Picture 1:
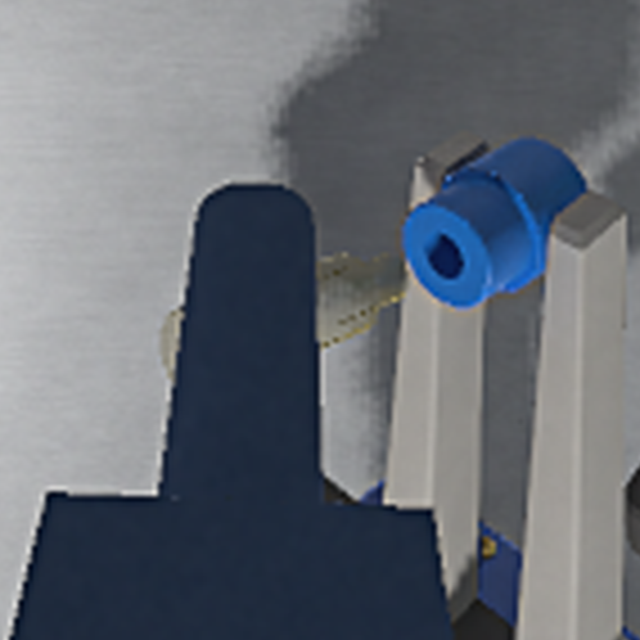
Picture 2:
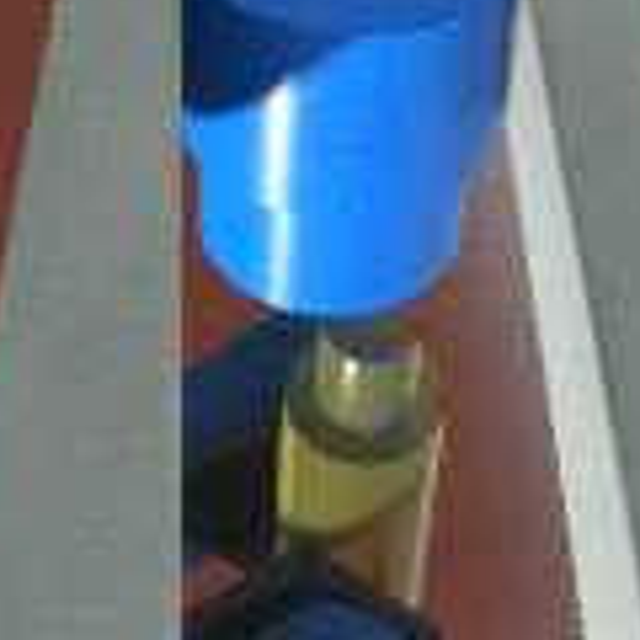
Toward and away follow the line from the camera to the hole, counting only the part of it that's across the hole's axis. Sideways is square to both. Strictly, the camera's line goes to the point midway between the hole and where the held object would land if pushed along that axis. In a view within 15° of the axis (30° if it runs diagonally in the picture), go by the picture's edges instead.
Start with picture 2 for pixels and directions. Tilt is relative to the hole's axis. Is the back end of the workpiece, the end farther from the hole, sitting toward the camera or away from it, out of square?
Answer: Away from it
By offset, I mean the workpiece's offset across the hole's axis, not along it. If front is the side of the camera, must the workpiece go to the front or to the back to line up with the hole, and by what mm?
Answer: To the back, 1 mm.
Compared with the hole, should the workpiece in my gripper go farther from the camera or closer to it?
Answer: It should go farther from the camera.
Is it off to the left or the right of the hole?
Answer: right
